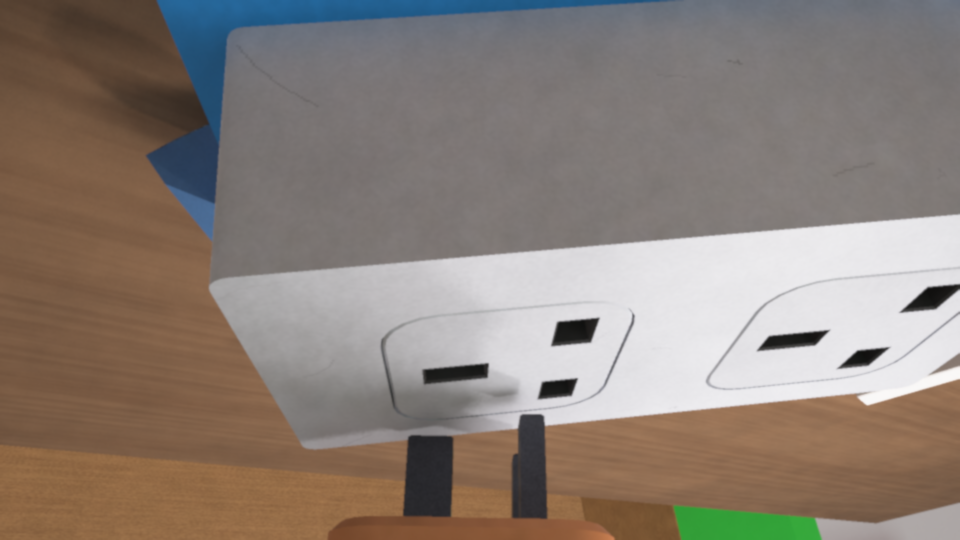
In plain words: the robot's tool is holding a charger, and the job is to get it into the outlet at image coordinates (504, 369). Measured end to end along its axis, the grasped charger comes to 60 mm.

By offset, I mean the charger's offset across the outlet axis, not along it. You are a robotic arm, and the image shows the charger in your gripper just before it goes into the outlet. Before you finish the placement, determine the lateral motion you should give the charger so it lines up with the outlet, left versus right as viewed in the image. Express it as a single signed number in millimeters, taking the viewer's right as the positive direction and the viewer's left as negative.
+6.5 mm

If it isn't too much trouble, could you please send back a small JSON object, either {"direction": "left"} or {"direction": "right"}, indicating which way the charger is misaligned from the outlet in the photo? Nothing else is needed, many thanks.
{"direction": "left"}

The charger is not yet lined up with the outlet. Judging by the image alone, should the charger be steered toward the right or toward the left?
Toward the right

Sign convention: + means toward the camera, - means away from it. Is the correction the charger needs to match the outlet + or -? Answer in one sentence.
The correction is +.

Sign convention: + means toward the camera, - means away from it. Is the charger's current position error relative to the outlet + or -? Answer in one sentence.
The error is -.

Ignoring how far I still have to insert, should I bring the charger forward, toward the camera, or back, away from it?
I should bring it forward.

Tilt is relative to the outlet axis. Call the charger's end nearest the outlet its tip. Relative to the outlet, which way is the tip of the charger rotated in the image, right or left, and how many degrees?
Right, 7 degrees
